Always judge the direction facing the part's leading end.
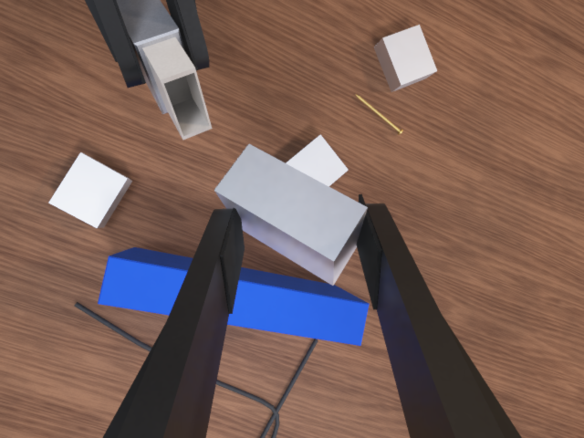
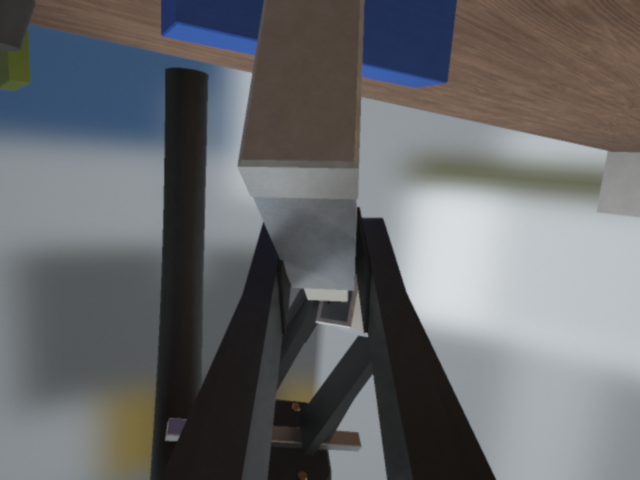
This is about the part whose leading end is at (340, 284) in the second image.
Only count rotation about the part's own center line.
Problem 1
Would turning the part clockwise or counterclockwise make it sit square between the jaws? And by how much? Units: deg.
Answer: counterclockwise, 6.3°
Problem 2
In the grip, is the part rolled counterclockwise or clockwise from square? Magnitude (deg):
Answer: clockwise, 6.3°
